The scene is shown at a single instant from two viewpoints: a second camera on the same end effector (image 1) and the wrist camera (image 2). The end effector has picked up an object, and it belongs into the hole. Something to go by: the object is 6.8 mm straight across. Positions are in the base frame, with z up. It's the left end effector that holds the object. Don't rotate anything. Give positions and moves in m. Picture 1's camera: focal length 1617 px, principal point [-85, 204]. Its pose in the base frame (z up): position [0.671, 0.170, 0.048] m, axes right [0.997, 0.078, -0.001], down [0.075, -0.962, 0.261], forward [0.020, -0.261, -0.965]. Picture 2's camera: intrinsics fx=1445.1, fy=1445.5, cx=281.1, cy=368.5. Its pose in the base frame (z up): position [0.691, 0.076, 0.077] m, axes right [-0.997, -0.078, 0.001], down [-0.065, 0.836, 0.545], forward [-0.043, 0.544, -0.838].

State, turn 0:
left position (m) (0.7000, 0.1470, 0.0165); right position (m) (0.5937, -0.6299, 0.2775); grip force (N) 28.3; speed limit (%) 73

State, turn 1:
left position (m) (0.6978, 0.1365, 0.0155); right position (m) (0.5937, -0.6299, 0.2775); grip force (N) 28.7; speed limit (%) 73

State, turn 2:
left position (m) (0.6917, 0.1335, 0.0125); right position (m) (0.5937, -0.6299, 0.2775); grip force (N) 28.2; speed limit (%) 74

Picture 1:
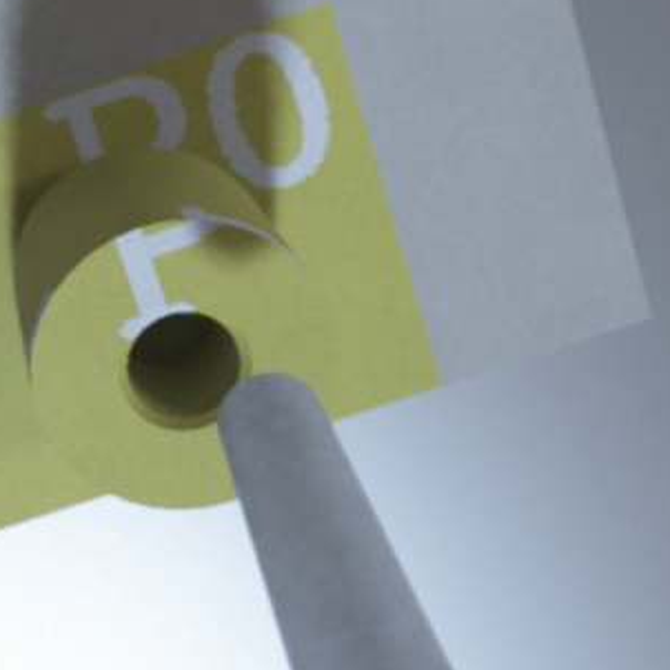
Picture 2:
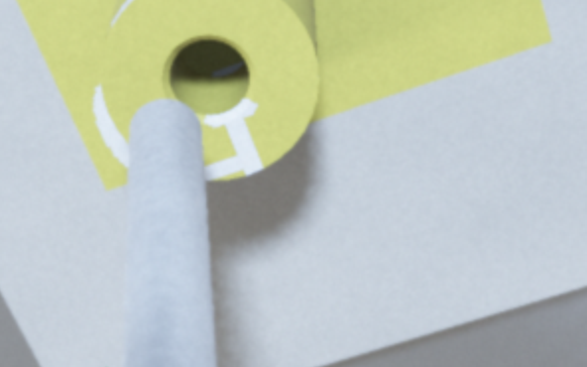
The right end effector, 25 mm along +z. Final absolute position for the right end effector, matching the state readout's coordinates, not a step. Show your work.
Now at (0.5937, -0.6299, 0.2775)
Move by (0.0000, 0.0000, 0.0250)
x: 0.5937 + 0.0000 = 0.5937
y: -0.6299 + 0.0000 = -0.6299
z: 0.2775 + 0.0250 = 0.3025
Final answer: (0.5937, -0.6299, 0.3025)
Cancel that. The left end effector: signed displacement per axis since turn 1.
(-0.0061, -0.0030, -0.0030)
